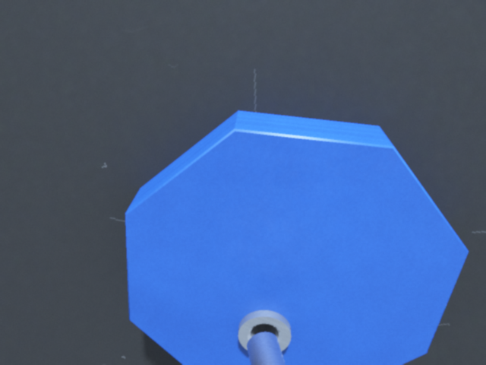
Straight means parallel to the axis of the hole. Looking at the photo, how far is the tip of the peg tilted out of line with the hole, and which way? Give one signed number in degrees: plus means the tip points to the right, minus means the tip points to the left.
-13°
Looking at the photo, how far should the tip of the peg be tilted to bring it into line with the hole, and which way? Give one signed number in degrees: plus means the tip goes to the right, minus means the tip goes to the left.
13°
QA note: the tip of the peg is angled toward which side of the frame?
Left
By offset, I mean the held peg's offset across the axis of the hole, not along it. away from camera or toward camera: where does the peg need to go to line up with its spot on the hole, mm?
away from camera, 11.0 mm
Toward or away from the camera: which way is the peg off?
Toward the camera
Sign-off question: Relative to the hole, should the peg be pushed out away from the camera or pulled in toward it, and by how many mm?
Out away from the camera, 11.0 mm
